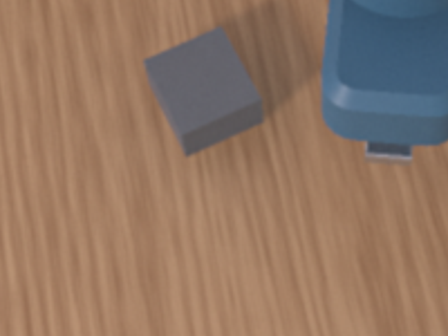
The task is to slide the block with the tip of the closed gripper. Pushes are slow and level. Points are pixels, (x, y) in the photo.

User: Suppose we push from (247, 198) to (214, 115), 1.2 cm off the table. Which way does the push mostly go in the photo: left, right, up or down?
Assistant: up

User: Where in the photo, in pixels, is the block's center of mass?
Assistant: (203, 91)

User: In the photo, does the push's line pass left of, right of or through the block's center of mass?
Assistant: Through it

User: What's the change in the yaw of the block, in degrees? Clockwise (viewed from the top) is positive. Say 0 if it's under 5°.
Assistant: 0
